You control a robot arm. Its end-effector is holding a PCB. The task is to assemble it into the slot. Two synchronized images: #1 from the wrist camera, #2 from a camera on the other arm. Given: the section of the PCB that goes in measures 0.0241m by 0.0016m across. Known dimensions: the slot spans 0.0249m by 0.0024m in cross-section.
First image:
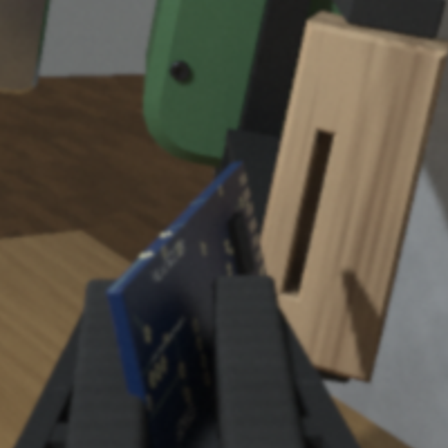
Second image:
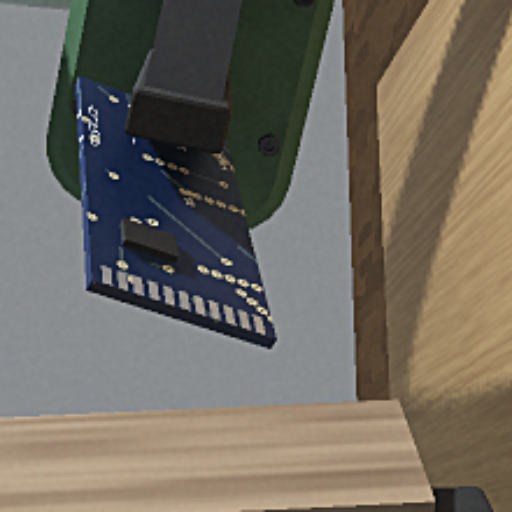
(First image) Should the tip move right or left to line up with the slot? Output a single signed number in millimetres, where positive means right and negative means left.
4
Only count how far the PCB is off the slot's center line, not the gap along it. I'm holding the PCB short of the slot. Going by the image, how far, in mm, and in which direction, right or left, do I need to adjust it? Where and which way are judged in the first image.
4 mm, right
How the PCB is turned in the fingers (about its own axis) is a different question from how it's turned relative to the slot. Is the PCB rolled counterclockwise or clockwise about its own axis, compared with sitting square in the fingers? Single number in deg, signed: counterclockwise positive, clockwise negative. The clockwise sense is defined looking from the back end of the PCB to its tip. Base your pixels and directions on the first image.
11
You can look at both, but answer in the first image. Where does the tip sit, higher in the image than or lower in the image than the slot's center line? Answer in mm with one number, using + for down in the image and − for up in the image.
0
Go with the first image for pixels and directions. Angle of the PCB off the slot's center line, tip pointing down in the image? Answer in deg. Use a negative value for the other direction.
0
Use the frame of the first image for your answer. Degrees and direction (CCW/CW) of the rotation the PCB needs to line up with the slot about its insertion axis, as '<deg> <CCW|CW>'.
24 CW
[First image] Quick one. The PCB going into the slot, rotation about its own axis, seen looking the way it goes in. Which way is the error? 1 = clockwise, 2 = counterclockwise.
2
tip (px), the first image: (256, 251)
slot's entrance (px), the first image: (307, 215)
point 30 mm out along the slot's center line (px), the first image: (272, 277)
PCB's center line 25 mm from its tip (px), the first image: (215, 313)
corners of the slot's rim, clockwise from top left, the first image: (317, 130), (334, 134), (298, 299), (281, 294)
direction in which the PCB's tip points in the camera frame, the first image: [0.26, -0.10, 0.96]
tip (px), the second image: (183, 316)
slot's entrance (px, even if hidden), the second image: (187, 447)
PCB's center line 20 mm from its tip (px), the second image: (169, 226)
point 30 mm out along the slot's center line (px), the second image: (164, 287)
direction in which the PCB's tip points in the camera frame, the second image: [0.06, 0.53, -0.84]
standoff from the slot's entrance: 18 mm
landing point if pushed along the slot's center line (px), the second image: (199, 418)
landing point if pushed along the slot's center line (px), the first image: (279, 216)
